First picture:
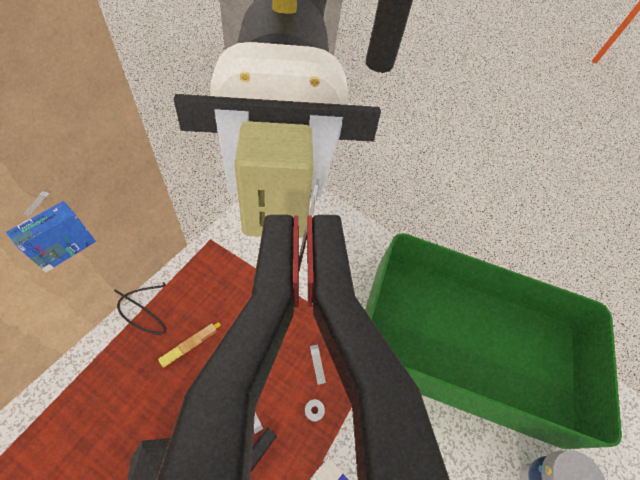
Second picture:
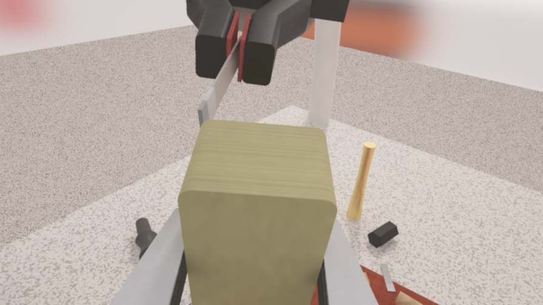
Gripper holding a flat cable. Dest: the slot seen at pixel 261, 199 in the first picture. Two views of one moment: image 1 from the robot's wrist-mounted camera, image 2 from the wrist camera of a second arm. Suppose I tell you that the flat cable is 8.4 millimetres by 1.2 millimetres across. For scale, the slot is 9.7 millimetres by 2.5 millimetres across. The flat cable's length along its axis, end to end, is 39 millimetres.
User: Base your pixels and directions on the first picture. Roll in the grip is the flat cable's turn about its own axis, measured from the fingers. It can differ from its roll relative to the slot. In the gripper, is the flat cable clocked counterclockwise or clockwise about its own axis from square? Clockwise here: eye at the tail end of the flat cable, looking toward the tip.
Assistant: clockwise
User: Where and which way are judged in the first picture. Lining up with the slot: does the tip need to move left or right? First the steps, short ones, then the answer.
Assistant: Tip at (316, 188), slot at (261, 199)
Gap along the axis ≈ 5.5 mm
Pushed straight in, it lands at (316, 178)
Its miss has a component of 54.3 px right
Scale that way ≈ 2.53 px/mm
Offset = 54.3 / 2.53 = 21.5 mm
Answer: left
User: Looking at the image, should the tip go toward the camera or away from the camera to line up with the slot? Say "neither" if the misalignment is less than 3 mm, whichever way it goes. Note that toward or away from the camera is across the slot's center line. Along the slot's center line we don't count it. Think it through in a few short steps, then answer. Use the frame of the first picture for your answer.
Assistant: The first picture: tip at (316, 188), slot at (261, 199)
The second picture: tip at (201, 122), slot at (279, 177)
Let g be the gap along the axis, d the offset away from the first picture's camera, and s the offset to the right in the first picture
s ≈ 21.5 mm
In the first picture it looks -6.3 mm out along the axis: 0.71 g + 0.7 d - 0.07 s = -6.3
In the second picture it looks 14.0 mm out along the axis: 0.69 g - 0.72 d + 0.06 s = 14.0
Solving: g = 5.5 mm, d = -12.4 mm
Answer: away
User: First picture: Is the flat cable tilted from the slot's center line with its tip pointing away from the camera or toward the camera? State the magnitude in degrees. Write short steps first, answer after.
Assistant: Tip at (316, 188)
30 mm back along its center line: (304, 241)
If it were straight, that would be at (319, 251)
The difference has a component of 7.4 px toward the camera
At about 1.92 px/mm, that's 7.4 / 1.92 = 3.9 mm
Its tail end leans asin(3.9 / 30) = 7° that way, so its tip points away from the camera
Answer: away, 7°
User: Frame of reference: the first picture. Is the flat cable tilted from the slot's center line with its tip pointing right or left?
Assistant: right
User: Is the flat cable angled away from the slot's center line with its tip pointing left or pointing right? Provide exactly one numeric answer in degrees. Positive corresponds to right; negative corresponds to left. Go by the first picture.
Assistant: 10
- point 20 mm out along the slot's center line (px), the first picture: (257, 237)
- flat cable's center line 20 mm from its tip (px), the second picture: (224, 79)
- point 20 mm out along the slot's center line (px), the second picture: (279, 134)
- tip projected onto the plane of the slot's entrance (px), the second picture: (197, 135)
